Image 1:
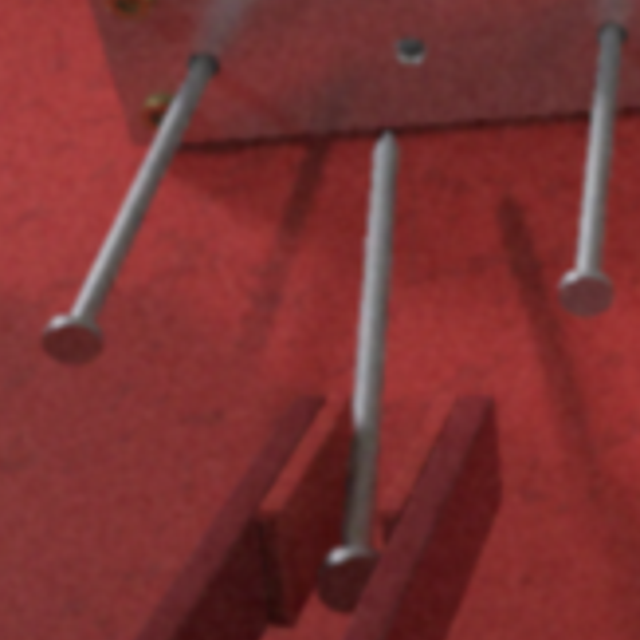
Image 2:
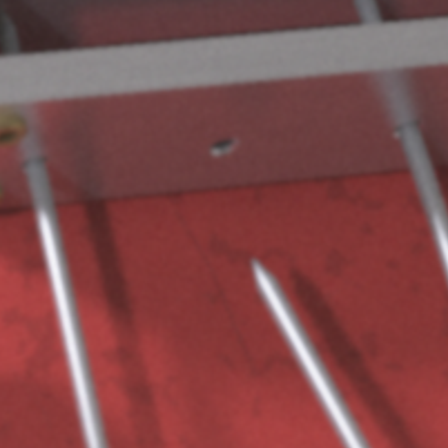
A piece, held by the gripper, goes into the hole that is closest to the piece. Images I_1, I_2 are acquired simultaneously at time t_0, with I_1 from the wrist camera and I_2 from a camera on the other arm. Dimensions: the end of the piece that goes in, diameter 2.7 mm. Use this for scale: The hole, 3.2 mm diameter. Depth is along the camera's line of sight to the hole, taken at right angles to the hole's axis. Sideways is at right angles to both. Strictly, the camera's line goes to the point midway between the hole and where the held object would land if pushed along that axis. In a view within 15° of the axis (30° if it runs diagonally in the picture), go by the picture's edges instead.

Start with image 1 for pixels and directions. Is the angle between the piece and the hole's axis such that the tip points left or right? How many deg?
Left, 5°
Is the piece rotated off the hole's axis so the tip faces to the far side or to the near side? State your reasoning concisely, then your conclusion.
If it were straight, the piece would be seen about 39° from end-on
It's seen about 29° from end-on
Its rear end leans 39 - 29 = 10° to the near side, so its tip points to the far side
Answer: Far side
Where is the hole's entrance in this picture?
[410, 50]
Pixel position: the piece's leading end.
[388, 134]
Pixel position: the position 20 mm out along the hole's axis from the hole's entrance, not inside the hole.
[383, 145]
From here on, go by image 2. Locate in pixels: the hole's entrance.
[223, 147]
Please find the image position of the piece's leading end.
[253, 259]
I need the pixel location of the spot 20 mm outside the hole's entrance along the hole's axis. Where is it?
[260, 277]
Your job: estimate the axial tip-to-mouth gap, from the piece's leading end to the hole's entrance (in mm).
17.0 mm
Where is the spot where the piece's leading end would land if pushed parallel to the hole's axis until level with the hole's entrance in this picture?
[222, 149]
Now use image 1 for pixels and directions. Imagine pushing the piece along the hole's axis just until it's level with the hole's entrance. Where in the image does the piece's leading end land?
[411, 54]
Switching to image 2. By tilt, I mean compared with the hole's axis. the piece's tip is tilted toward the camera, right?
no
